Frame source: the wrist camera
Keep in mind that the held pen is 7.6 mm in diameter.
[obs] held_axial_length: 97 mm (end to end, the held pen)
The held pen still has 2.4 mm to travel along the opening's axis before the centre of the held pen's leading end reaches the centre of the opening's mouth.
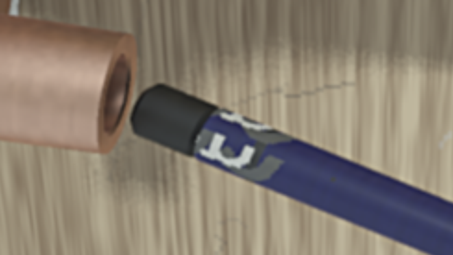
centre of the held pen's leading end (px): (142, 106)
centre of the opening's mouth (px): (117, 93)
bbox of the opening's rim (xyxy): [104, 54, 130, 133]
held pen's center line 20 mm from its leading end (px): (282, 163)
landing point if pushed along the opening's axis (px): (123, 103)
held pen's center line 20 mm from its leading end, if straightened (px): (299, 128)
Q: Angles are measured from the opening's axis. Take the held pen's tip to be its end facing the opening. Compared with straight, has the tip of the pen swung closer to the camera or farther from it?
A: farther
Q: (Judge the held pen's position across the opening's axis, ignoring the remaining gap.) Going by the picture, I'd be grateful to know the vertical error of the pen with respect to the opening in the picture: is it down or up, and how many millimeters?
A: Down, 1.2 mm
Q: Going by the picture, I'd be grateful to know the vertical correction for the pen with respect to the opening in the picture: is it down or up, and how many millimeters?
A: Up, 1.2 mm
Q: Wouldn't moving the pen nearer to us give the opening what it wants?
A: Yes
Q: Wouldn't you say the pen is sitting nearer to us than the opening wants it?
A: No
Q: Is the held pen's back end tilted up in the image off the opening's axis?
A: no
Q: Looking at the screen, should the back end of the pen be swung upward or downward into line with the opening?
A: upward
